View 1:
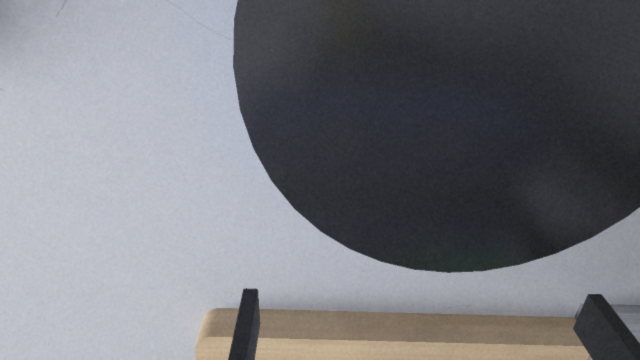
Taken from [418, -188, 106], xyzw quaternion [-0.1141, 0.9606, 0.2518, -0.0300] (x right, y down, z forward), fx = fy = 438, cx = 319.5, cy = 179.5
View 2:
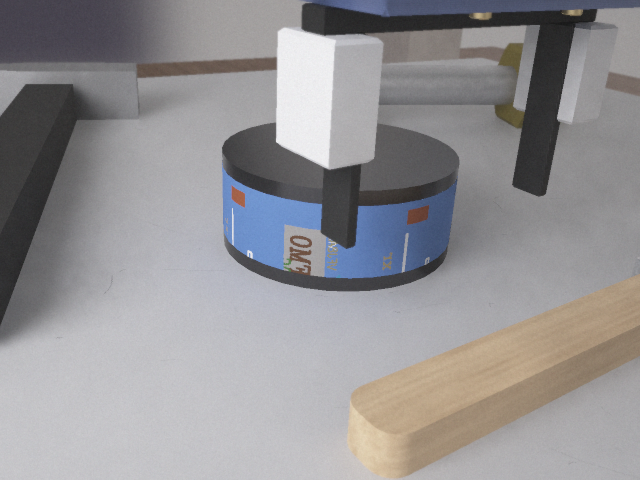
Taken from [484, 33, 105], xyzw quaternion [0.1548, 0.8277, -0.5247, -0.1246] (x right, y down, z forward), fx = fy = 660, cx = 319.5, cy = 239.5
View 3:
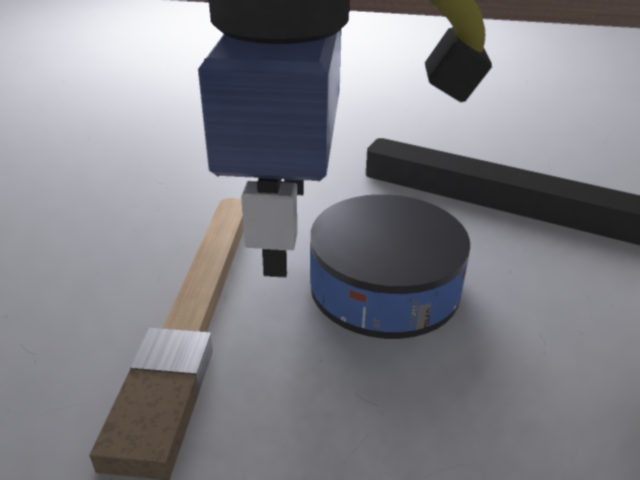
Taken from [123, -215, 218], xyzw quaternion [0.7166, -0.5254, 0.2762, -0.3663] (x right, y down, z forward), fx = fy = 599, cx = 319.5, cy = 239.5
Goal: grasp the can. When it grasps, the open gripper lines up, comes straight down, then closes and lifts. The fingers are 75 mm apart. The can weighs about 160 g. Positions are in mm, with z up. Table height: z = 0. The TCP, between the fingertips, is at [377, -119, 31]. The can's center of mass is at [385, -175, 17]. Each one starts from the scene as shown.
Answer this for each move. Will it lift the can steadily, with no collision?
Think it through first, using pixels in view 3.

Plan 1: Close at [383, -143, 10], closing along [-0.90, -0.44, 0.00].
Open fingertips: [319, 226] and [341, 306]
Their height above the table: 10 mm
Way in: a finger hits the can at [336, 271].
Answer: No.

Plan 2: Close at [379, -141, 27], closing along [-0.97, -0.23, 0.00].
Open fingertips: [318, 286] and [328, 206]
Their height above the table: 27 mm
Way in: clear.
The fingers overlap it by 8 mm from their tips.
They meet a corner or a slope.
That's too steep for friction to hold.
Answer: No.
